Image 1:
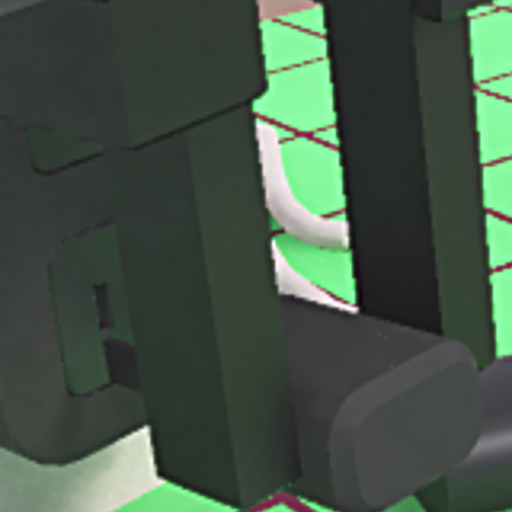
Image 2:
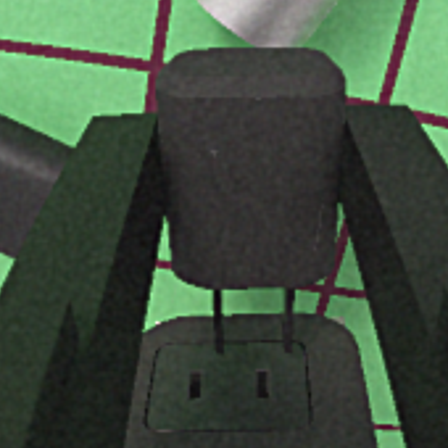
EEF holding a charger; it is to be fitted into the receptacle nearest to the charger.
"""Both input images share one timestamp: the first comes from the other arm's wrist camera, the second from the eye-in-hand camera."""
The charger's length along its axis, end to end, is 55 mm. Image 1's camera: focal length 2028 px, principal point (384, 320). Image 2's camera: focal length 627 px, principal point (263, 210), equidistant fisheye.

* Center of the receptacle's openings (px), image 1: (137, 291)
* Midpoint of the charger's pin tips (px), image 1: (142, 342)
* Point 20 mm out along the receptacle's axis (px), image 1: (232, 322)
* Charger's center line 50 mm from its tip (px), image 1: (393, 424)
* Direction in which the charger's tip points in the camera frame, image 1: [-0.71, -0.20, 0.67]
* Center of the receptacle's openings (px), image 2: (228, 383)
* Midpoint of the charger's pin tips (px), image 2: (253, 343)
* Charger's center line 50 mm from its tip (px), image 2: (250, 91)
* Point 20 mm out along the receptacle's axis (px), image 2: (221, 301)
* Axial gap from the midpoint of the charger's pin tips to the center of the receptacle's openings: 5.9 mm
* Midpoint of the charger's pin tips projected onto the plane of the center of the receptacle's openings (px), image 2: (254, 366)
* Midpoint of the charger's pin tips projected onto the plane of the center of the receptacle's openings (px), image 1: (116, 333)
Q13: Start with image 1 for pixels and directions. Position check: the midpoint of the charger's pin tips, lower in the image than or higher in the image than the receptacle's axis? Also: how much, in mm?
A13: Lower, 6.7 mm
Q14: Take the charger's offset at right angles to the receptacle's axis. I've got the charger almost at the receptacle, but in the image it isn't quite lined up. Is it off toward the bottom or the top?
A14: bottom
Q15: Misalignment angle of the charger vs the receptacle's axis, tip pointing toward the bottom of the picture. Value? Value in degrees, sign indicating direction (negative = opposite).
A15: 1
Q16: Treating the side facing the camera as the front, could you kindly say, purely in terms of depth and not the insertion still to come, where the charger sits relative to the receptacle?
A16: In front of it
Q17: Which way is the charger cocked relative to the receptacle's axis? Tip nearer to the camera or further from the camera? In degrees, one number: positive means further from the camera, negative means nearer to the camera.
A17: 2
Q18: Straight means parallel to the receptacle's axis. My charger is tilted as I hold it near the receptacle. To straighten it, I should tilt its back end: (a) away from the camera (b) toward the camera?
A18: a
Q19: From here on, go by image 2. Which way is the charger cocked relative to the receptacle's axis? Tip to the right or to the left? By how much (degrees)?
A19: Left, 1°
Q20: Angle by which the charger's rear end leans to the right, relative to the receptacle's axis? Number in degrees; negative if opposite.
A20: 1
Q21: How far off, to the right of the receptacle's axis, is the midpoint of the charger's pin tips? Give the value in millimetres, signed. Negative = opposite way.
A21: 5.2
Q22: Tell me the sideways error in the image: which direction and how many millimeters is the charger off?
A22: Right, 5.2 mm
